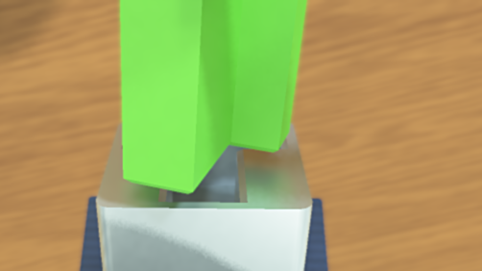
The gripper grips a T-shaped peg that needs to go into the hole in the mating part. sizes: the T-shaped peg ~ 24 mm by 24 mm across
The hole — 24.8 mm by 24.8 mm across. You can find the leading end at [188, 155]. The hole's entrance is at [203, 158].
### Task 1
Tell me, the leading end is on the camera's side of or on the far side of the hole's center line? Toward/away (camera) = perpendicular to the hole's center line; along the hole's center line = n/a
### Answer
camera's side

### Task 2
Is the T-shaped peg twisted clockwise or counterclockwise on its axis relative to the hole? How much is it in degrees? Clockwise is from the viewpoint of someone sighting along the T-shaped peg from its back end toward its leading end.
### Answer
clockwise, 18 degrees

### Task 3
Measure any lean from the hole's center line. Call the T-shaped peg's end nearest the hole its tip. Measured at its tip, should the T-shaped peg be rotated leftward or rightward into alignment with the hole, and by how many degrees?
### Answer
Rightward, 2°

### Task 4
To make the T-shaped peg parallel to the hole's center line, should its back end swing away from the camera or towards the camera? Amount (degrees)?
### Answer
towards, 1 degree

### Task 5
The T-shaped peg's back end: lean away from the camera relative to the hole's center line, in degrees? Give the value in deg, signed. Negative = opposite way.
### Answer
1

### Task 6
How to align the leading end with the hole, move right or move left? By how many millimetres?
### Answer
right, 2.3 mm

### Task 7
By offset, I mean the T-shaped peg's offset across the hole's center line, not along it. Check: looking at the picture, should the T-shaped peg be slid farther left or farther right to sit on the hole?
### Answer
Farther right

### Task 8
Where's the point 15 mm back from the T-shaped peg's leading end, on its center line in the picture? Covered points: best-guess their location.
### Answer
[192, 50]

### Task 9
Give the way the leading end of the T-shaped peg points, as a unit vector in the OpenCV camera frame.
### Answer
[0.00, 0.83, 0.56]

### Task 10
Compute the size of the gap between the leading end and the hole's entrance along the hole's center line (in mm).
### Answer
3.6 mm

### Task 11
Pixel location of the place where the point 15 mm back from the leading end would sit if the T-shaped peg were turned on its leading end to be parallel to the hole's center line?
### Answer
[188, 51]

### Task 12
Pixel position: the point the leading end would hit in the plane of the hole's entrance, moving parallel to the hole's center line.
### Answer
[188, 176]
